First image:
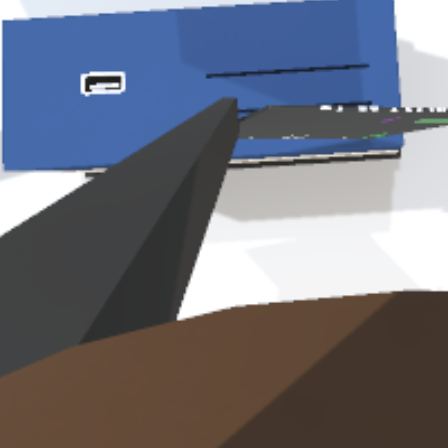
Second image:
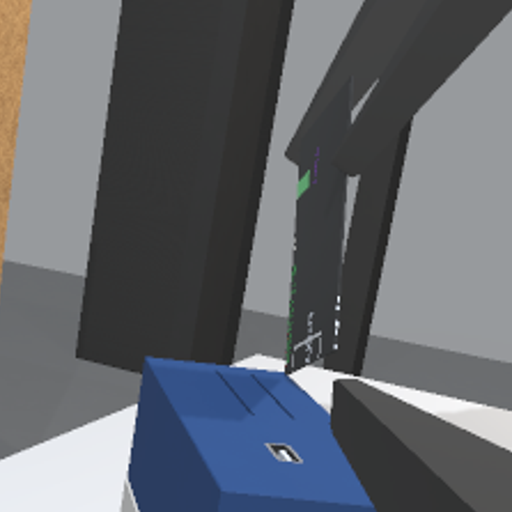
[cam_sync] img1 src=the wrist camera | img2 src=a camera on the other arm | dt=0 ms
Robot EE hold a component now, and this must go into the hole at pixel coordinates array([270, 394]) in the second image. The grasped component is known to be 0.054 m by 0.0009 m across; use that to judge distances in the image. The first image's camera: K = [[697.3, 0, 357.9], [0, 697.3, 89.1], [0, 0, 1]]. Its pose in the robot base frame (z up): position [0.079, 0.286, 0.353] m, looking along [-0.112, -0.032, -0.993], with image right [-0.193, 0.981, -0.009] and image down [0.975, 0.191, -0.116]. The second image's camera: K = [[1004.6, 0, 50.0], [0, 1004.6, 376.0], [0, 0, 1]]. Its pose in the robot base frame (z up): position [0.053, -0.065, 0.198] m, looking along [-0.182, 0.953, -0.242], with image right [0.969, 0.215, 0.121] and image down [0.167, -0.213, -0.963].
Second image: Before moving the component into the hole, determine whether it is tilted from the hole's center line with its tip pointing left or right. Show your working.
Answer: Tip at [308, 364]
50 mm back along its center line: [318, 214]
If it were straight, that would be at [338, 208]
The difference has a component of 17.9 px left
At about 3.24 px/mm, that's 17.9 / 3.24 = 5.5 mm
Its rear end leans asin(5.5 / 50) = 6° that way, so its tip points right
Answer: Right
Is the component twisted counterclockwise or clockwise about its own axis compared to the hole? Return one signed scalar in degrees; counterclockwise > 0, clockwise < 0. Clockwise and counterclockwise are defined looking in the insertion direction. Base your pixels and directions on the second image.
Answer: -3
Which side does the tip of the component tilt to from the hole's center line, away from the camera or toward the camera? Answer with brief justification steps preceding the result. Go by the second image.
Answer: If it were straight, the component would be seen about 79° from end-on
It's seen about 99° from end-on
Its rear end leans 99 - 79 = 20° away from the camera, so its tip points toward the camera
Answer: Toward
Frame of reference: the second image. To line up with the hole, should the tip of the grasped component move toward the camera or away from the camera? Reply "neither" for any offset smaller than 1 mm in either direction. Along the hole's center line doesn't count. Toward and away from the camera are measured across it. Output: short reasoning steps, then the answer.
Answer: Tip at [308, 364], hole at [270, 394]
Gap along the axis ≈ 11.2 mm
Pushed straight in, it lands at [302, 398]
Its miss has a component of 2.2 px away from the camera
Scale that way ≈ 0.7 px/mm
Offset = 2.2 / 0.7 = 3.1 mm
Answer: Toward
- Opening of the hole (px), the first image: [289, 108]
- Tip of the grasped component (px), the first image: [287, 137]
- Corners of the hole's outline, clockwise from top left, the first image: [211, 111], [368, 101], [368, 105], [211, 115]
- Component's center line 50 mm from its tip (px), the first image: [341, 124]
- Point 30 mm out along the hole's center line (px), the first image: [278, 99]
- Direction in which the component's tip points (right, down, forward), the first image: [-0.36, 0.13, 0.92]
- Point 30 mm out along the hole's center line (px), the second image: [287, 303]
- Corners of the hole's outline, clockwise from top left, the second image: [250, 374], [253, 375], [295, 418], [290, 418]
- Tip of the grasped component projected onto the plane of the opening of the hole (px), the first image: [291, 139]
